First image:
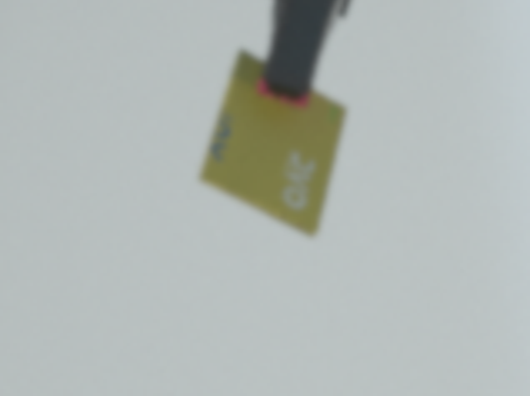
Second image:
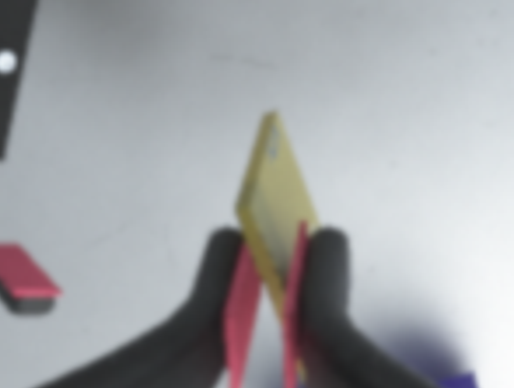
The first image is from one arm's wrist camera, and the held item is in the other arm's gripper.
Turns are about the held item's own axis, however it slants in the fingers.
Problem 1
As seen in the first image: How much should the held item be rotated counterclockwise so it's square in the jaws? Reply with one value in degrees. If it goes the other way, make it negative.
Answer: 17

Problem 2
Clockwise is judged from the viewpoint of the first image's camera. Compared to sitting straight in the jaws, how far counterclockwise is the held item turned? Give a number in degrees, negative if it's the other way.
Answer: -17

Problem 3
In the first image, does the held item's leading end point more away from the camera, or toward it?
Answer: Toward

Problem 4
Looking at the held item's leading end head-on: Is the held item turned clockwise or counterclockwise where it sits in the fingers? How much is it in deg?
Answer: Clockwise, 17°

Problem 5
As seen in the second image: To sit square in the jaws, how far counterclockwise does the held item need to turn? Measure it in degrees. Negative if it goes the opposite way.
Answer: -17
